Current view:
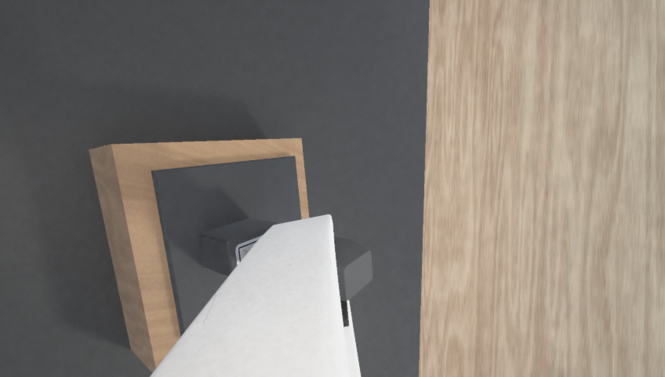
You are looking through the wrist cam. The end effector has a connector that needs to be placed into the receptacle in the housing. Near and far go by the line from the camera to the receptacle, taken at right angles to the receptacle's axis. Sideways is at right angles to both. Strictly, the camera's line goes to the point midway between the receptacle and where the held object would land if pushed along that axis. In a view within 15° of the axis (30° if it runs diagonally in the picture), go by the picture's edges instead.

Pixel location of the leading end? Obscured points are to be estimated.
(258, 249)
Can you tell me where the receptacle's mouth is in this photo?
(258, 248)
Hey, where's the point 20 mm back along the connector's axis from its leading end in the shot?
(311, 262)
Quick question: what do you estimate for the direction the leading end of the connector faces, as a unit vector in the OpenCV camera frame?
[-0.80, -0.02, 0.60]
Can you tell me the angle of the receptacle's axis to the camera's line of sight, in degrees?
40
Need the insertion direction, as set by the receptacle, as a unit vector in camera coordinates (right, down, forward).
[-0.80, -0.02, 0.60]
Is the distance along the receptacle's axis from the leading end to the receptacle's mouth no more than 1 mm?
Yes
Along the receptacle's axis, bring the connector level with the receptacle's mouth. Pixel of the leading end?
(257, 248)
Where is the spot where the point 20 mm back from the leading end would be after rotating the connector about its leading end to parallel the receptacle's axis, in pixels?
(311, 262)
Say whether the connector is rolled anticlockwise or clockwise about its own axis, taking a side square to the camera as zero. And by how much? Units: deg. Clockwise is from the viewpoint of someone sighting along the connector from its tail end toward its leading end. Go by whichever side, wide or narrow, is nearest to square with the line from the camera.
30 degrees anticlockwise
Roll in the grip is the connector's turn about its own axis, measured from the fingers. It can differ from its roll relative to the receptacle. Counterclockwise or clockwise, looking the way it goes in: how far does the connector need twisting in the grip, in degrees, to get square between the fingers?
counterclockwise, 12 degrees
